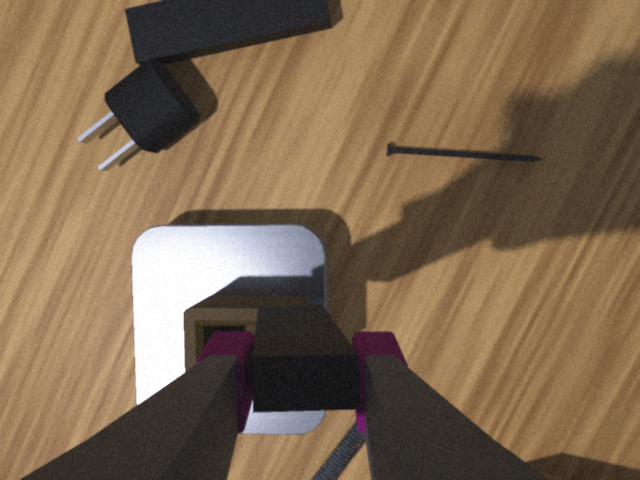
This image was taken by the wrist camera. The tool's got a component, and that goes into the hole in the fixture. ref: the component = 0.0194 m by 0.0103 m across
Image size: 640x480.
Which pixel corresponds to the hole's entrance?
[240, 351]

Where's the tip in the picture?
[290, 323]

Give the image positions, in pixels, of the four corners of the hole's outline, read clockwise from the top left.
[201, 326], [279, 327], [279, 375], [202, 374]

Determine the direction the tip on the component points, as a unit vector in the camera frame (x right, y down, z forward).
[-0.09, -0.03, 1.00]

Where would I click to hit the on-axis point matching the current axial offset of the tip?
[239, 352]

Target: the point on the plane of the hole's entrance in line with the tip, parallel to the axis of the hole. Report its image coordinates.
[291, 321]

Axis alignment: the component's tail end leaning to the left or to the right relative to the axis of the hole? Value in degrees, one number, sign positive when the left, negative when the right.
-9.9

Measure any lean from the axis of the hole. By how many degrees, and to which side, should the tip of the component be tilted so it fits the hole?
9.9° to the right

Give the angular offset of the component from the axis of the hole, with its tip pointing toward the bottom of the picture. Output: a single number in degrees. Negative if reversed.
2.4

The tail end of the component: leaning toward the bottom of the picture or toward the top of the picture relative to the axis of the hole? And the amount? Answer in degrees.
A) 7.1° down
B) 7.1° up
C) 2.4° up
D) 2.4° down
C

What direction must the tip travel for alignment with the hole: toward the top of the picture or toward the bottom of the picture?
Down

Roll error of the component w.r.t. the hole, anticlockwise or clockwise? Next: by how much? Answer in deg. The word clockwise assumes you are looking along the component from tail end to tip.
Clockwise, 0.4°
